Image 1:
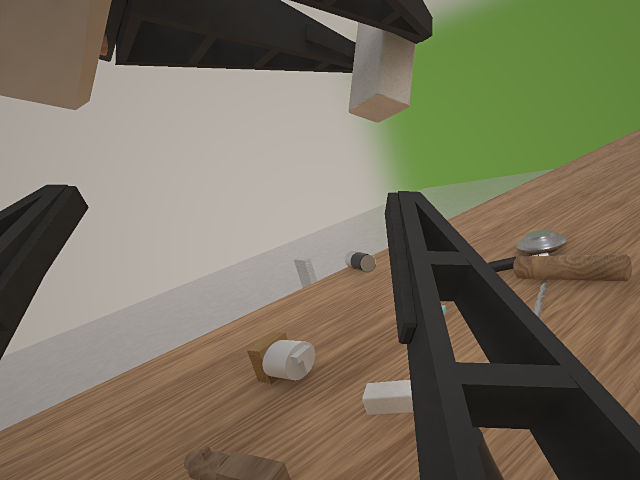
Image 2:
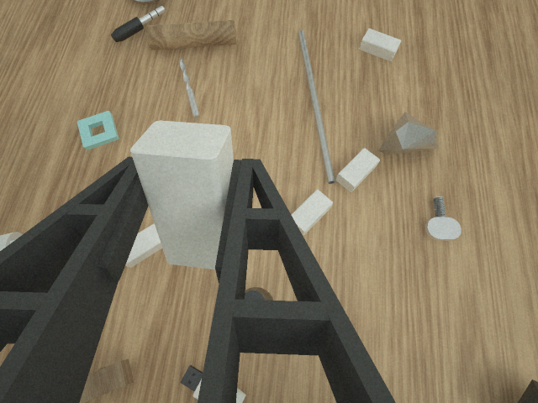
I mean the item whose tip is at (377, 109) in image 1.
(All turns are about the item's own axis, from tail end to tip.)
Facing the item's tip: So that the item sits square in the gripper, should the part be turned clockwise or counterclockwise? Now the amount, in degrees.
7 degrees clockwise
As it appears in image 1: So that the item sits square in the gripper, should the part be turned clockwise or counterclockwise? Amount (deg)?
7 degrees clockwise
